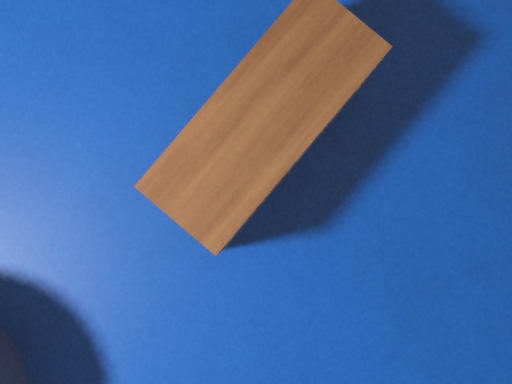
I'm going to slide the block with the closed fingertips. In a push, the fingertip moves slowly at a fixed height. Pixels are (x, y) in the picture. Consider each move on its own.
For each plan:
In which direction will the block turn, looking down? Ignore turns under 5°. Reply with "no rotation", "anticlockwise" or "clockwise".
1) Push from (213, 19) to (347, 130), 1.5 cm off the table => clockwise
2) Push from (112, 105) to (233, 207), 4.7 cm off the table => anticlockwise
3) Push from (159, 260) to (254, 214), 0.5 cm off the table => anticlockwise
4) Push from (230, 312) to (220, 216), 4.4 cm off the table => clockwise
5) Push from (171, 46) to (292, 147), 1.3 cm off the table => clockwise
